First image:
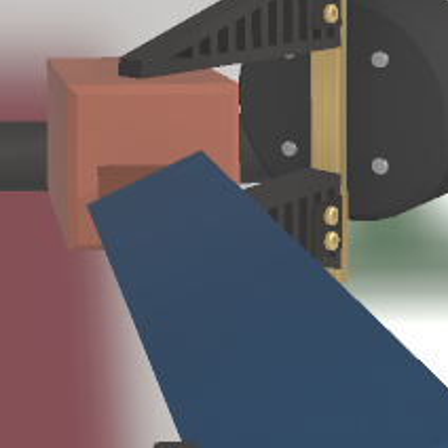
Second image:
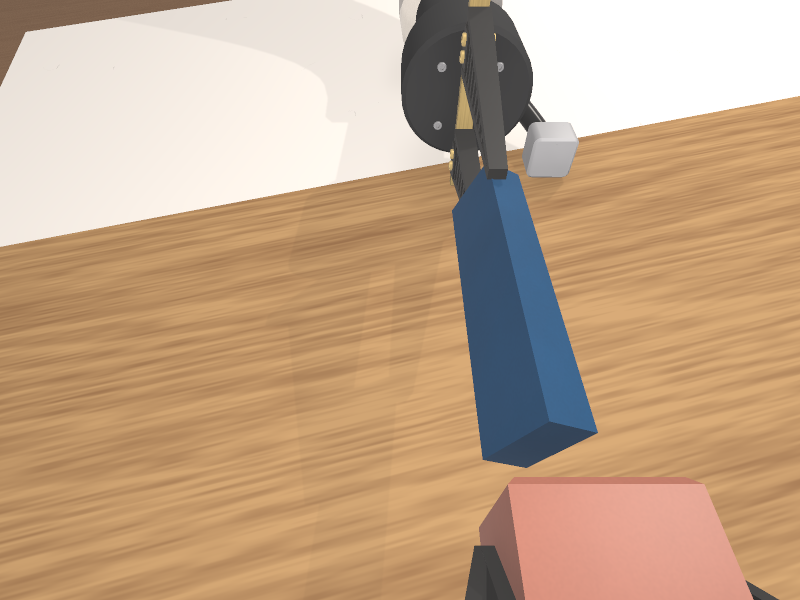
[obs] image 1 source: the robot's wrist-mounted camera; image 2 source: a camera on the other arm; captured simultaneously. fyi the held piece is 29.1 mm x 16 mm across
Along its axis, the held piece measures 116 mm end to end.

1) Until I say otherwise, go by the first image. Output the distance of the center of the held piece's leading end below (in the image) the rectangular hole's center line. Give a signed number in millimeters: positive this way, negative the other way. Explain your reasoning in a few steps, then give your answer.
Tip at (158, 208), rectangular hole at (158, 197)
Gap along the axis ≈ 14.2 mm
Pushed straight in, it lands at (145, 190)
Its miss has a component of 7.1 px up in the image
Scale that way ≈ 4.04 px/mm
Offset = 7.1 / 4.04 = 1.8 mm
Answer: -1.8
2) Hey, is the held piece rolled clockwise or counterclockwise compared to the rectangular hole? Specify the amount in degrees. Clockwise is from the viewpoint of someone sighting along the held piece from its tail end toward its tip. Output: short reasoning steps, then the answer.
Across its tip, its midline runs from (101, 235) to (216, 180)
Matched to the rectangular hole, that would run from (95, 208) to (222, 207)
So it's rolled about 26° counterclockwise
Answer: Counterclockwise, 26°
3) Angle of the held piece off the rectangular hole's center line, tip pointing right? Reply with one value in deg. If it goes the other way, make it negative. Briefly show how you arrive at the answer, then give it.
Tip at (158, 208)
50 mm back along its center line: (216, 295)
If it were straight, that would be at (223, 295)
The difference has a component of 6.8 px left
At about 5.74 px/mm, that's 6.8 / 5.74 = 1.2 mm
Its tail end leans asin(1.2 / 50) = 1° that way, so its tip points right
Answer: 1
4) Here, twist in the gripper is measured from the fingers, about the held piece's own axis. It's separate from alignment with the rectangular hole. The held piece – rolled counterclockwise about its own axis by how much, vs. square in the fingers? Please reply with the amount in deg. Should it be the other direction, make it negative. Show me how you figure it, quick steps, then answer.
Across its tip, its midline runs from (101, 235) to (216, 180)
Square in the fingers, that would run from (95, 208) to (222, 207)
So it's rolled about 26° counterclockwise
Answer: 26
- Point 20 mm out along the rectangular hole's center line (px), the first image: (178, 223)
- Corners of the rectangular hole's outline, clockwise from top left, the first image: (97, 165), (217, 164), (218, 229), (98, 231)
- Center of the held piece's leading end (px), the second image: (536, 447)
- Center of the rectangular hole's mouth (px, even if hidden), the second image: (544, 499)
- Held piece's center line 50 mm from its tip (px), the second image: (507, 306)
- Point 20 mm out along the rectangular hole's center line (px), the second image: (528, 422)
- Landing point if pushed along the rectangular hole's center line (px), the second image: (547, 502)
